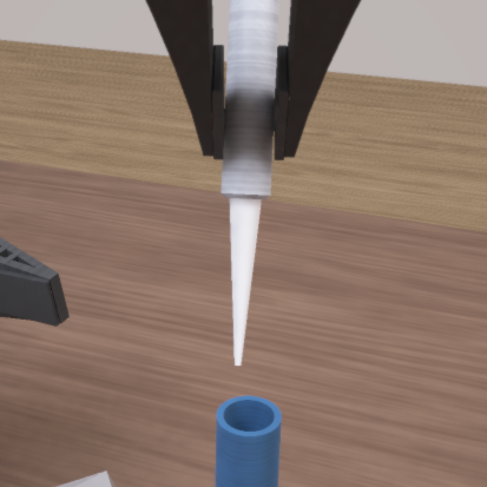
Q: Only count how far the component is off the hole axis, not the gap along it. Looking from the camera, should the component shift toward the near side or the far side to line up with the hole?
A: Near side

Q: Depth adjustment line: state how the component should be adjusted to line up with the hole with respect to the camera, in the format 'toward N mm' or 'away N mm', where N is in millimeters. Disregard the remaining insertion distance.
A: toward 4.3 mm

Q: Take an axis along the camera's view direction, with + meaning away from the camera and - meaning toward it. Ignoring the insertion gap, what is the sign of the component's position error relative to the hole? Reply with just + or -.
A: +

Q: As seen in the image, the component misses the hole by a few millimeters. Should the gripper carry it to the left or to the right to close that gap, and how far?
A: To the right, 2.9 mm

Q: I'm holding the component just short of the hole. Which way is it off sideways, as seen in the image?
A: Left.

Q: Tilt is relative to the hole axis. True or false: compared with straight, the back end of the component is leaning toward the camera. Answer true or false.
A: false

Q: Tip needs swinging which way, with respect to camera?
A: Away from the camera.

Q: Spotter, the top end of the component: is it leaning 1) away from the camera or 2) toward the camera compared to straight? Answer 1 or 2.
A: 1
